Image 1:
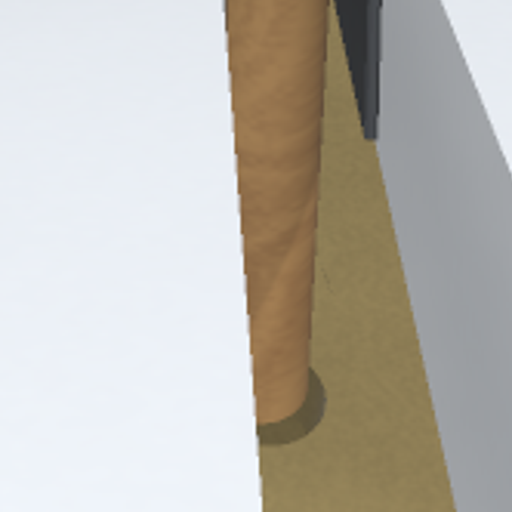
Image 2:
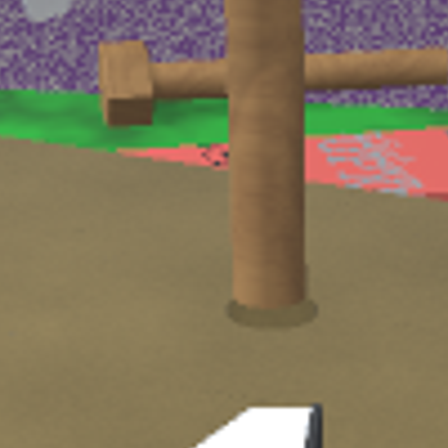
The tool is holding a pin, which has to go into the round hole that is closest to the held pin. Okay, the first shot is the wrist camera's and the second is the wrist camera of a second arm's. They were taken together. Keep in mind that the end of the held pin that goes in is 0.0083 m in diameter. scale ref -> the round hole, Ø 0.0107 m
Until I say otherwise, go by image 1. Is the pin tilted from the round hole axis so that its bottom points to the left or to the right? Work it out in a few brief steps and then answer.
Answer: Bottom at (258, 384)
30 mm back along its center line: (268, 117)
If it were straight, that would be at (289, 117)
The difference has a component of 21.5 px to the left
At about 13.24 px/mm, that's 21.5 / 13.24 = 1.6 mm
Its tail end leans asin(1.6 / 30) = 3° that way, so its bottom points to the right
Final answer: right
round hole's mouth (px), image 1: (263, 395)
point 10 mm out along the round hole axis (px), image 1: (273, 313)
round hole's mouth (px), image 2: (272, 309)
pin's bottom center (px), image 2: (269, 294)
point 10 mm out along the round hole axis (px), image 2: (271, 227)
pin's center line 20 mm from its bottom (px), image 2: (266, 122)
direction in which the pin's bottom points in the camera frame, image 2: [-0.01, 0.89, 0.46]
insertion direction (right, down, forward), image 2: [-0.02, 0.86, 0.51]
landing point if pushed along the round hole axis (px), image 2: (269, 307)
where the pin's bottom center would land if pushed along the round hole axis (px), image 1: (257, 397)
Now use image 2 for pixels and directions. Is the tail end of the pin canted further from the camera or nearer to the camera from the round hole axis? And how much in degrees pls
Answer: 3 degrees further
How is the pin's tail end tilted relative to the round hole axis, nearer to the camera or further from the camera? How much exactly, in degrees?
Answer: 3 degrees further
